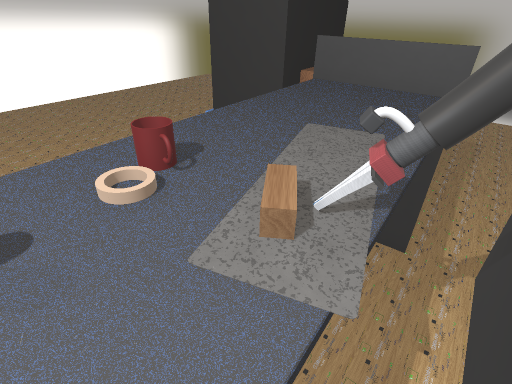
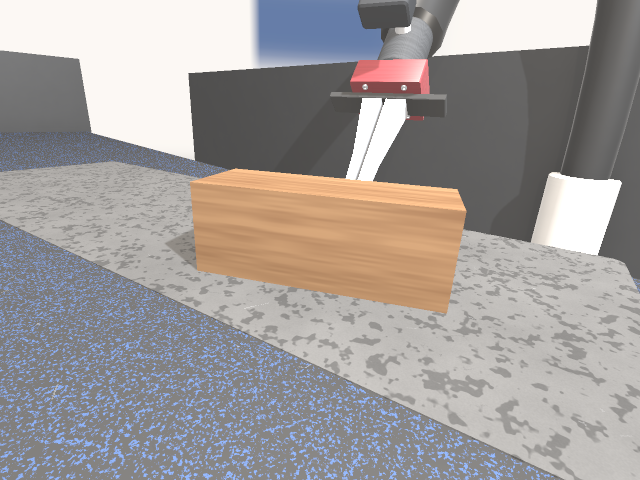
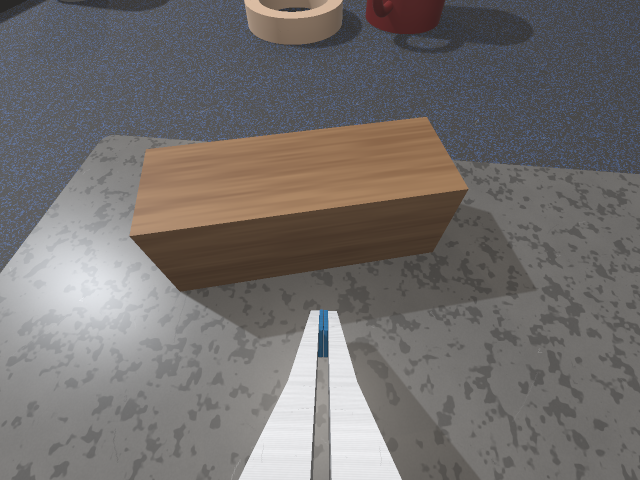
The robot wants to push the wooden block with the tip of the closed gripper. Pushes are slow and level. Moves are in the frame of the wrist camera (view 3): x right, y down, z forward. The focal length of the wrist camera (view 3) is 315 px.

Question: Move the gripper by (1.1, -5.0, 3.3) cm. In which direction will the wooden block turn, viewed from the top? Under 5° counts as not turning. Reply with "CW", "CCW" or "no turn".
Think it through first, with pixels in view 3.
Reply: The push goes from (323, 321) to (341, 220).
In view 3, it goes mostly up.
The center of mass is at (302, 205). Projected to the push's height, it's at (303, 218).
The push's line passes right of the center of mass.
Pushing up, right of the center of mass, turns it counterclockwise.
Answer: CCW
